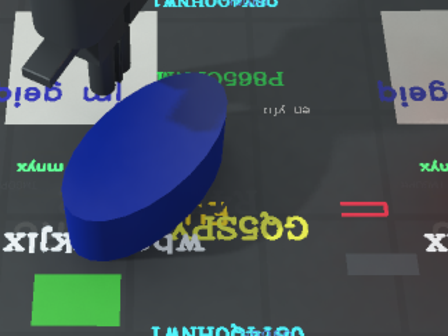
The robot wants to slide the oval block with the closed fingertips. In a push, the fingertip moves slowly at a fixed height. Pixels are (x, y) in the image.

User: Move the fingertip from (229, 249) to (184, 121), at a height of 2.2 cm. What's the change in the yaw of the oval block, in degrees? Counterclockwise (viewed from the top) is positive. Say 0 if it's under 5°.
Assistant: 38
